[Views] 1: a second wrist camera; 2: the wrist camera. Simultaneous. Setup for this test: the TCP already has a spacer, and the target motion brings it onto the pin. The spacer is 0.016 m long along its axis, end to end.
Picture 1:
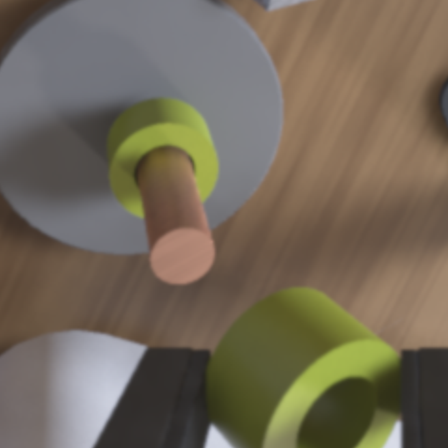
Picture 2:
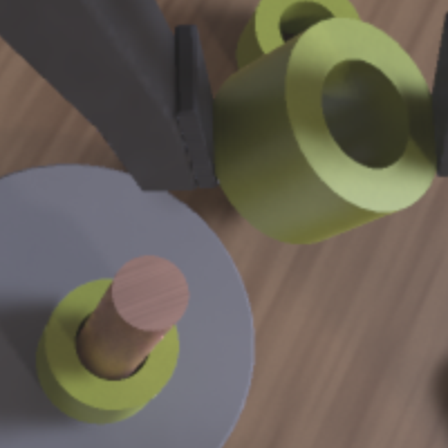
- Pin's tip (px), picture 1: [182, 256]
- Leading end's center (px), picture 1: [274, 362]
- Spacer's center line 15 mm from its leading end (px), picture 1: [333, 418]
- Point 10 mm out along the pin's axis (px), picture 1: [189, 285]
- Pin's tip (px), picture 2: [150, 292]
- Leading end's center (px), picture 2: [284, 153]
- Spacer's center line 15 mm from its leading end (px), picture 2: [361, 116]
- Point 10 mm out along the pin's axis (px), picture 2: [163, 275]
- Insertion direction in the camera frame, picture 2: [-0.29, 0.29, 0.91]
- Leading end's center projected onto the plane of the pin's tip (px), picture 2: [206, 251]
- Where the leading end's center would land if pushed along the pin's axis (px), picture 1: [227, 216]
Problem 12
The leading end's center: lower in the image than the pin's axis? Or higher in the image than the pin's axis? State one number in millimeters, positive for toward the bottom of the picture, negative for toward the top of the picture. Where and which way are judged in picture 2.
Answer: -7
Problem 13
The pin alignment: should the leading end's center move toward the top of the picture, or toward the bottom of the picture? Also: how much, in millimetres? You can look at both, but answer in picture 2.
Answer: Down, 7 mm
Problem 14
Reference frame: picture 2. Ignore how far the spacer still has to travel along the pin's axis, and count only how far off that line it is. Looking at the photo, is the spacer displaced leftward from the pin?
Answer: No
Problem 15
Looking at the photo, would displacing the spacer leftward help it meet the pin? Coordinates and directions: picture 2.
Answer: Yes
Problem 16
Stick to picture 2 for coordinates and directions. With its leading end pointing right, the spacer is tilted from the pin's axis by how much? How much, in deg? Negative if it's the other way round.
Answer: -21
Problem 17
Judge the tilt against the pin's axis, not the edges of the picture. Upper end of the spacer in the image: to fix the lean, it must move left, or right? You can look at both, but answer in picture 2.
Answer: left
